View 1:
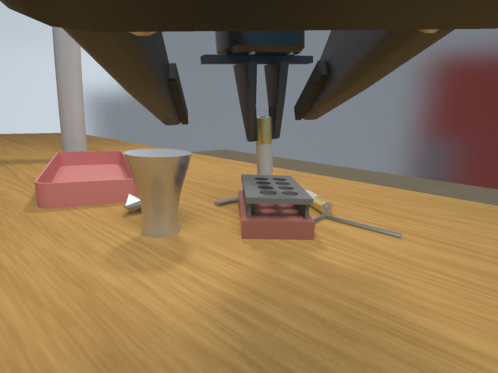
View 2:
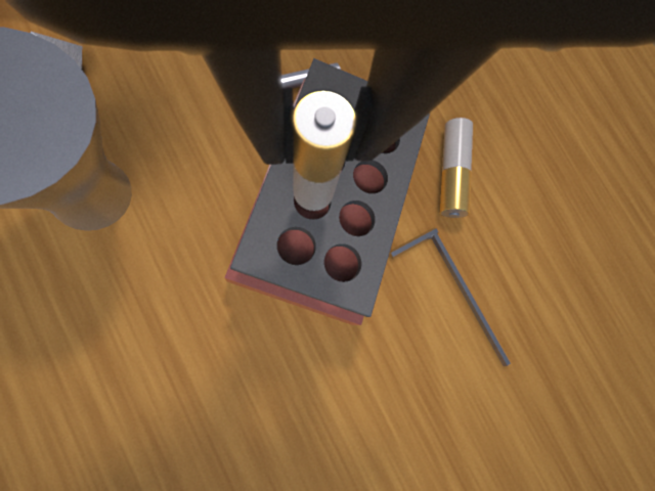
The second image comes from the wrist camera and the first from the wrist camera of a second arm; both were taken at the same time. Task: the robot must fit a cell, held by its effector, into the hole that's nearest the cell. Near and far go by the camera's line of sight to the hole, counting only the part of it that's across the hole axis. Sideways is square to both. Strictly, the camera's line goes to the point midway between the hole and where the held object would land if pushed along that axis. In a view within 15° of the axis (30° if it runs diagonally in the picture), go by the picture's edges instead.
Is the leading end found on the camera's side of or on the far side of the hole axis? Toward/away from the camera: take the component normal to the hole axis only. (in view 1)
camera's side
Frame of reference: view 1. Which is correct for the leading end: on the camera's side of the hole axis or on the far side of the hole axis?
camera's side
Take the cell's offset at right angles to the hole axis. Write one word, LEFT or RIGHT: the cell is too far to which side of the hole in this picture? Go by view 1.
LEFT
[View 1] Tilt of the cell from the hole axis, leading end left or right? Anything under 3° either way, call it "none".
right
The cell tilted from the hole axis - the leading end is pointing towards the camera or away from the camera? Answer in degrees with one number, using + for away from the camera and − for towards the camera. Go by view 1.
3
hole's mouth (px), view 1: (265, 187)
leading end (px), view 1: (265, 173)
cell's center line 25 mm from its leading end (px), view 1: (264, 146)
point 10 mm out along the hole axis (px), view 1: (266, 176)
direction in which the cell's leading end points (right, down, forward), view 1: [0.05, 0.96, 0.28]
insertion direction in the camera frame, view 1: [-0.04, 0.97, 0.24]
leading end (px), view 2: (313, 191)
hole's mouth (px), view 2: (312, 201)
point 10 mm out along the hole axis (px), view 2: (316, 192)
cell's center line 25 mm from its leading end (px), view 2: (317, 163)
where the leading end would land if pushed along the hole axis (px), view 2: (308, 202)
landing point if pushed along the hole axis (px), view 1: (264, 187)
